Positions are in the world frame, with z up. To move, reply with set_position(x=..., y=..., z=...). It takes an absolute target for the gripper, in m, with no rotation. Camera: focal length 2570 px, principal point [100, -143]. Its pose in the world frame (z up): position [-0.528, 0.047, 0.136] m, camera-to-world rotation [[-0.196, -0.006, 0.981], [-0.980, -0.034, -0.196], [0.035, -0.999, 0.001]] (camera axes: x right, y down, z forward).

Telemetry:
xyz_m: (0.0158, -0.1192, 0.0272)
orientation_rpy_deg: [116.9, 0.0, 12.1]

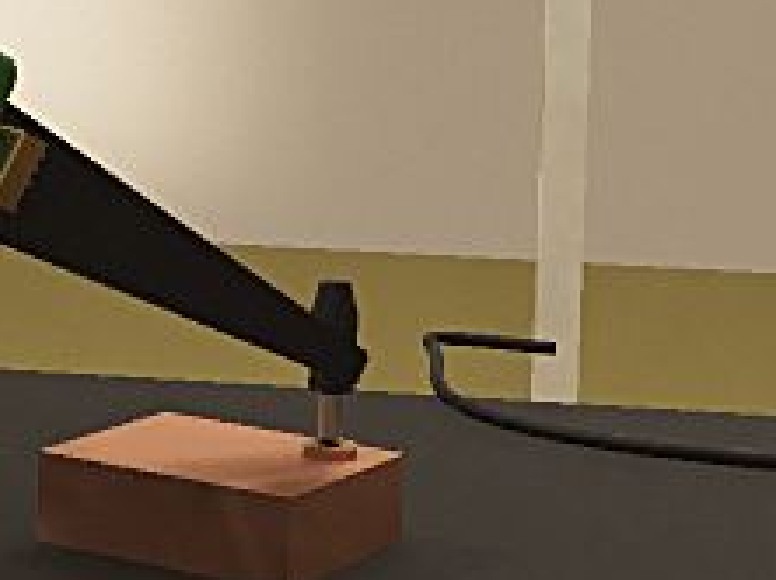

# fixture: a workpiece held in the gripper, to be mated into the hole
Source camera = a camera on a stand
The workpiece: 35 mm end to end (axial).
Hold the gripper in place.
set_position(x=0.0158, y=-0.1192, z=0.0272)
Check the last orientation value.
[116.9, 0.0, 12.1]
